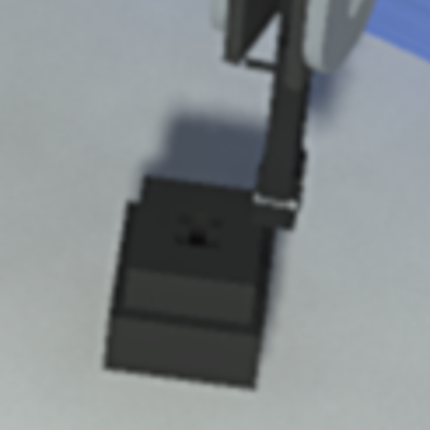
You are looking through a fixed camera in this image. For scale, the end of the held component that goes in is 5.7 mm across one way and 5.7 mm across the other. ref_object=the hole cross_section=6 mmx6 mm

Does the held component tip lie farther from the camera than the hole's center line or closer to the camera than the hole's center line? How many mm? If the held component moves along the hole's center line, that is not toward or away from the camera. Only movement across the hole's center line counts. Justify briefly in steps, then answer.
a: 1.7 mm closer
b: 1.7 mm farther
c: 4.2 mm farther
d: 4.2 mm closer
Leading end at [276, 213], hole at [198, 229]
Gap along the axis ≈ 10.0 mm
Pushed straight in, it lands at [269, 263]
Its miss has a component of 23.5 px closer to the camera
Scale that way ≈ 5.59 px/mm
Offset = 23.5 / 5.59 = 4.2 mm
So: d
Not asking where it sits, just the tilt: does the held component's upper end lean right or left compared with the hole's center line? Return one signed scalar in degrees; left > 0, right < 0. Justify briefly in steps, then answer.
Leading end at [276, 213]
20 mm back along its center line: [289, 102]
If it were straight, that would be at [291, 111]
The difference has a component of 3.1 px left
At about 7.72 px/mm, that's 3.1 / 7.72 = 0.4 mm
Its upper end leans asin(0.4 / 20) = 1° that way, so its leading end points right
So: +1
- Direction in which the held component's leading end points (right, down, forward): [-0.06, 0.79, 0.61]
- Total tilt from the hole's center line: 4°
